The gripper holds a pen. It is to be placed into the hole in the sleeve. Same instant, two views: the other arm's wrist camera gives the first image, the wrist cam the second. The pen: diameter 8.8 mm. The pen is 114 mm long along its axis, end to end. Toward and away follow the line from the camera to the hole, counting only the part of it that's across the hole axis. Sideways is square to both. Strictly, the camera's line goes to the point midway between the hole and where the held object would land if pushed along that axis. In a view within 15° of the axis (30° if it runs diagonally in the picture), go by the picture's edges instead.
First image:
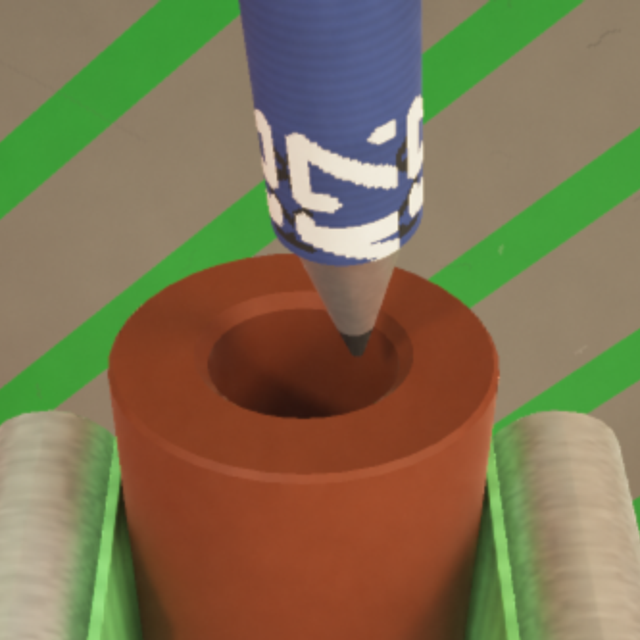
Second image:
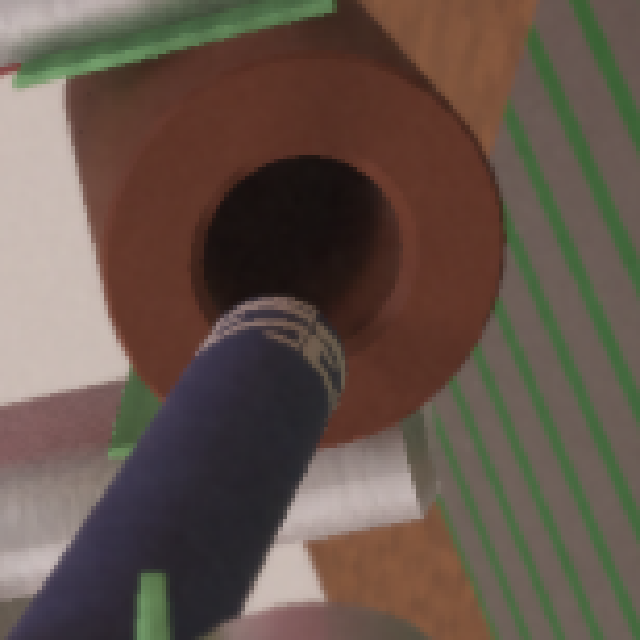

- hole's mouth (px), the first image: (303, 350)
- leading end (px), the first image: (357, 351)
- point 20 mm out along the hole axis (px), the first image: (303, 57)
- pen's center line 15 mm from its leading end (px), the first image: (343, 176)
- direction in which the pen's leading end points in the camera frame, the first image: [0.09, 0.56, 0.82]
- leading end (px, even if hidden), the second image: (301, 317)
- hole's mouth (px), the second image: (304, 259)
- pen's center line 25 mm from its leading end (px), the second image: (241, 426)
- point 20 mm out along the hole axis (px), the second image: (347, 347)
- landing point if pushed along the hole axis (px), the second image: (300, 315)
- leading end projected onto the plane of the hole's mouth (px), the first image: (357, 359)
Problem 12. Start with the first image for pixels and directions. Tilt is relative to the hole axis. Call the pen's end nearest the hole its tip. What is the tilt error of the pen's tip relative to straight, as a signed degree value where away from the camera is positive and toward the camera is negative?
+14°
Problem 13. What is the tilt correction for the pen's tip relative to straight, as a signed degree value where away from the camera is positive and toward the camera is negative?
-14°
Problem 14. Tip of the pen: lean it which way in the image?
Left
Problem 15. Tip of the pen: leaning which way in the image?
Right
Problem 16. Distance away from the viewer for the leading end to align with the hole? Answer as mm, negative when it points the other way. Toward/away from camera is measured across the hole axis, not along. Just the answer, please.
0.9
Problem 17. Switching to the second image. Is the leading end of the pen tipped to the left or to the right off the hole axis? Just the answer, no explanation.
right
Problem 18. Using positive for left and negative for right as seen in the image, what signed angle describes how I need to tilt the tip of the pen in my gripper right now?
13°
